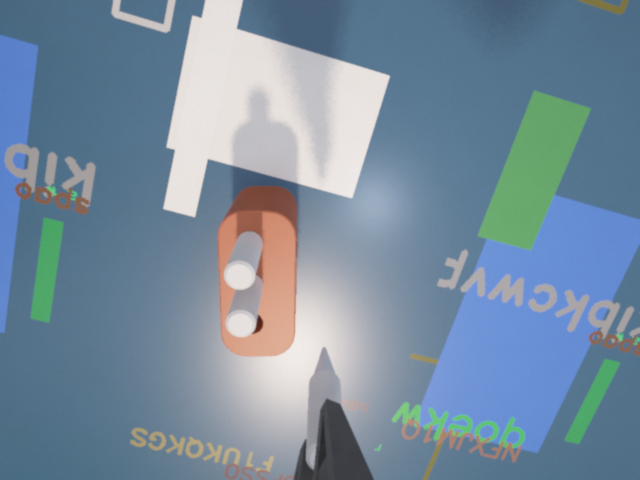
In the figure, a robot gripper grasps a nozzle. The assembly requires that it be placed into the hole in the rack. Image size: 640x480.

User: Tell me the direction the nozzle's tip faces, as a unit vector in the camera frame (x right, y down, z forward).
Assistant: [0.00, -0.27, 0.96]

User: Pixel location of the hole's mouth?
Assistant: (251, 323)

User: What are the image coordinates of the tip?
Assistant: (324, 349)

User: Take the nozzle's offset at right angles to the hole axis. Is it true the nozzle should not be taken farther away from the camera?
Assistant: No

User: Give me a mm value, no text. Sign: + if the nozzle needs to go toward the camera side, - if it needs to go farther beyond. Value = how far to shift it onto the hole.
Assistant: -5

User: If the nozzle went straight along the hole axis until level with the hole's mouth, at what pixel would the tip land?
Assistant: (321, 316)

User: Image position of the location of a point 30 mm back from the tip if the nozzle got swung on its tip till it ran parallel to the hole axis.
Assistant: (328, 396)

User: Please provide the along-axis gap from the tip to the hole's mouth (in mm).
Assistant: 27 mm

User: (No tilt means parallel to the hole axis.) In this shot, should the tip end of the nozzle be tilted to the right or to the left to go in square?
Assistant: It should be tilted to the left.

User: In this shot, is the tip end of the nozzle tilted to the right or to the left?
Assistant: It's tilted to the right.

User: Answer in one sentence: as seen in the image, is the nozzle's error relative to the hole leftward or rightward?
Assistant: Its error is rightward.

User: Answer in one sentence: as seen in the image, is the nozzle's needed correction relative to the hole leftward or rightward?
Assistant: Its needed correction is leftward.
